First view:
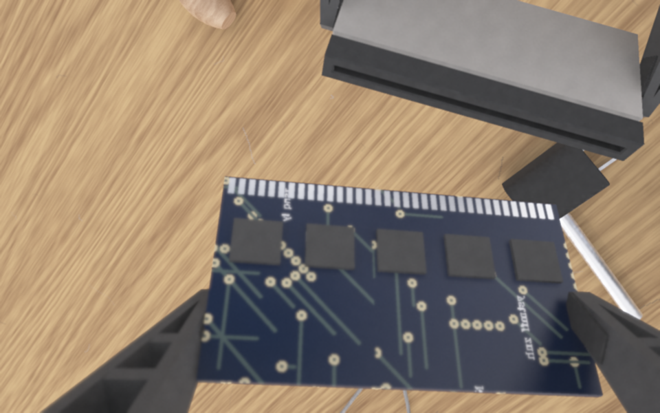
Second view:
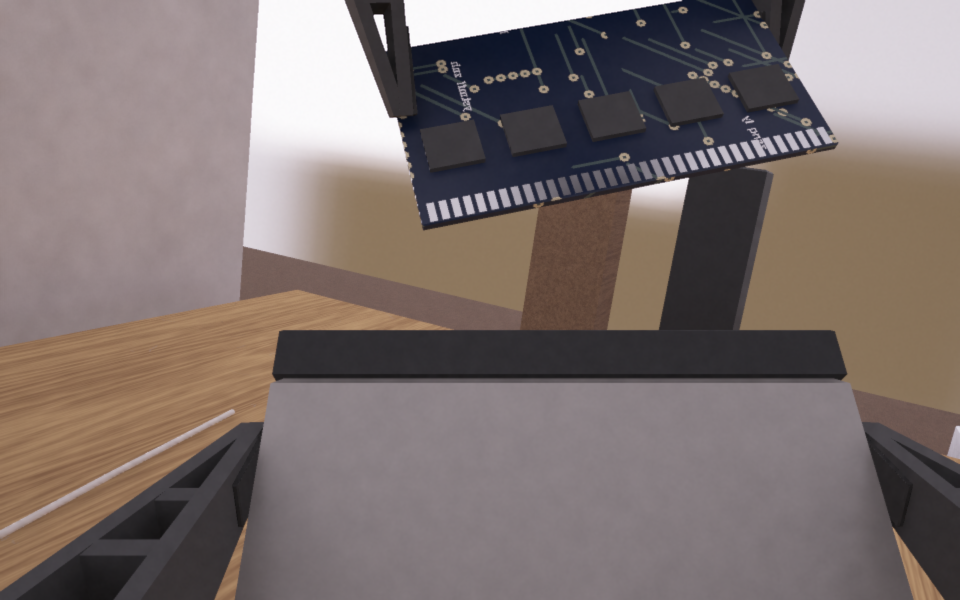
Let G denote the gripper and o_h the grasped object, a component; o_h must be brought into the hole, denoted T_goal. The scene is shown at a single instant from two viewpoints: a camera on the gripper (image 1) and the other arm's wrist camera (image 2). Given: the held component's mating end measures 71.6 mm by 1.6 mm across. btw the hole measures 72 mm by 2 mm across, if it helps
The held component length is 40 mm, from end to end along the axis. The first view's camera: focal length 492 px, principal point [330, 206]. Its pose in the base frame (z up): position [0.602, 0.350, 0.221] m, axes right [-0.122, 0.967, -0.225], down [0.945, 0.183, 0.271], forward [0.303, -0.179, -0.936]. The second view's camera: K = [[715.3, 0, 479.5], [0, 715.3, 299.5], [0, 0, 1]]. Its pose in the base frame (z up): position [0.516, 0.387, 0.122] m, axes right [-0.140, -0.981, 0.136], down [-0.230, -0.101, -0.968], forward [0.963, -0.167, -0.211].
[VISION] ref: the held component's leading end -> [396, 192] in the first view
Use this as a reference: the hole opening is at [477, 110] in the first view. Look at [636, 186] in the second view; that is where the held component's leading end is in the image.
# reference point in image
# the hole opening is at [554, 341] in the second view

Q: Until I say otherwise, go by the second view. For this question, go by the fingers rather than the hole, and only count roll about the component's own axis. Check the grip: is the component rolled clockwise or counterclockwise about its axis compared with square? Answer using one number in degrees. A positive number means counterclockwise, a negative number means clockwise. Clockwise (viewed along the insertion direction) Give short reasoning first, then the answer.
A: Across its leading end, its midline runs from [431, 226] to [829, 148]
Square in the fingers, that would run from [432, 206] to [814, 168]
So it's rolled about 9° clockwise
Answer: -9
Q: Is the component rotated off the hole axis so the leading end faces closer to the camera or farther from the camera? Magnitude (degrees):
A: 5° farther
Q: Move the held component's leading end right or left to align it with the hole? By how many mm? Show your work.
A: Leading end at [636, 186], hole at [554, 341]
Gap along the axis ≈ 28.6 mm
Pushed straight in, it lands at [659, 339]
Its miss has a component of 104.4 px right
Scale that way ≈ 7.05 px/mm
Offset = 104.4 / 7.05 = 14.8 mm
Answer: 14.8 mm left
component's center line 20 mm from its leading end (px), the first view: [401, 281]
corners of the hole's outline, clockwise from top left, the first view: [338, 67], [621, 147], [615, 152], [337, 73]
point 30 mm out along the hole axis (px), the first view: [462, 218]
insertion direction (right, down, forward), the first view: [0.25, -0.85, 0.46]
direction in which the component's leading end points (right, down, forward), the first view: [0.01, -0.87, 0.49]
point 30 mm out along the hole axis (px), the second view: [544, 181]
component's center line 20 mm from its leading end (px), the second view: [599, 97]
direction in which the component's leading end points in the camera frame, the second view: [0.23, 0.86, -0.46]
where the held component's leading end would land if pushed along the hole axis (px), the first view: [418, 91]
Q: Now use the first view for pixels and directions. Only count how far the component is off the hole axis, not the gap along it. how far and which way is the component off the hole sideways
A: 14.6 mm left
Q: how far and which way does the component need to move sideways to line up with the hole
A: 14.6 mm right
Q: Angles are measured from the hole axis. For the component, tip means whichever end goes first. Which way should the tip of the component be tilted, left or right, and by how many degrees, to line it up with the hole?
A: Right, 14 degrees
